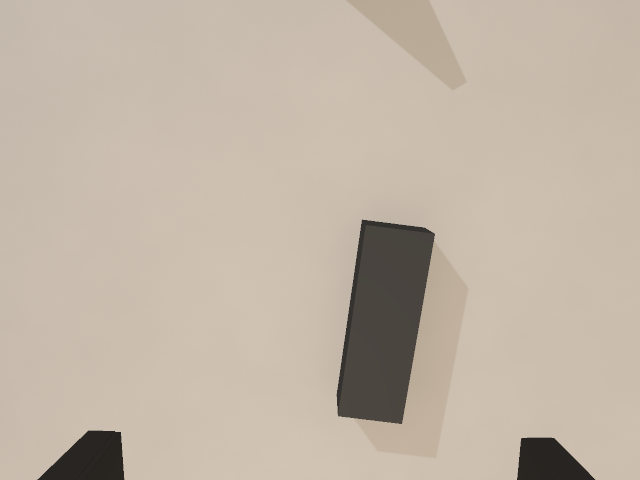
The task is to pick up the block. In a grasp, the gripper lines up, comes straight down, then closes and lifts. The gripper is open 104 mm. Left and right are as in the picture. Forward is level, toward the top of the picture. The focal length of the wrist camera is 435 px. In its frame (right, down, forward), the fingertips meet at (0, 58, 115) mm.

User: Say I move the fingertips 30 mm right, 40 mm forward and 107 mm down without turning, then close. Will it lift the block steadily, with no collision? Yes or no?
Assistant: Yes
